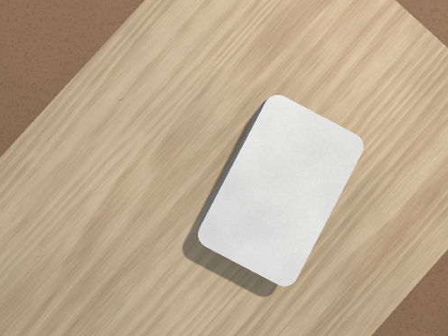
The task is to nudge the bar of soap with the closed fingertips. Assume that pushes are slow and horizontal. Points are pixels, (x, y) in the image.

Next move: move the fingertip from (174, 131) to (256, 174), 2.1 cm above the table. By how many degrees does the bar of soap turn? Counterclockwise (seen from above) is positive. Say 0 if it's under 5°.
0
